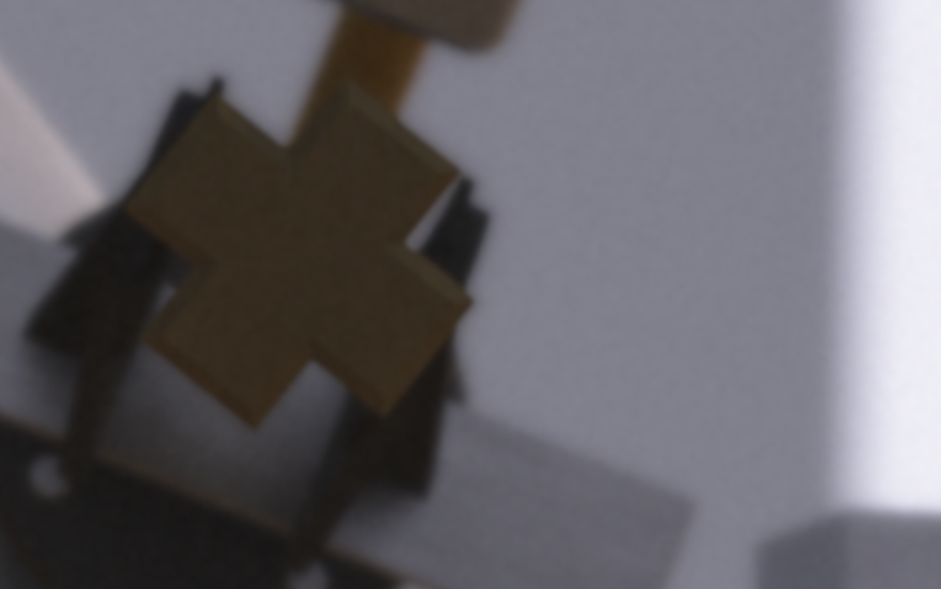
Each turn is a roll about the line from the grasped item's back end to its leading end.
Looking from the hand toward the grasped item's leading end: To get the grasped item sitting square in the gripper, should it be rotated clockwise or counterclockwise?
clockwise

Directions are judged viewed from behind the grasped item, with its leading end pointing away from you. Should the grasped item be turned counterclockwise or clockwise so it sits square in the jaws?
clockwise

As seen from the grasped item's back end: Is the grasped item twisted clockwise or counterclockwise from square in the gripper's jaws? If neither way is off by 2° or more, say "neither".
counterclockwise
